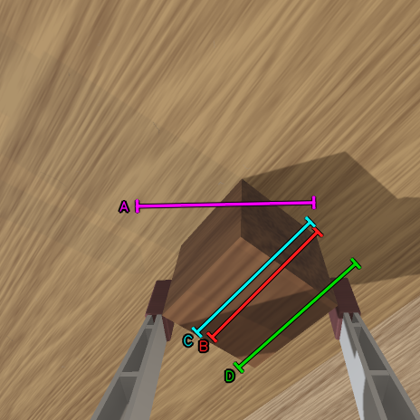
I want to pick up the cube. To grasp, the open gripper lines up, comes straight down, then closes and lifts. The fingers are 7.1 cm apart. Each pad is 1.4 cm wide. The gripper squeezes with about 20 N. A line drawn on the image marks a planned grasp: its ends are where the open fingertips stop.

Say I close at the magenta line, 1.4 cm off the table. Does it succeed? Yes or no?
No
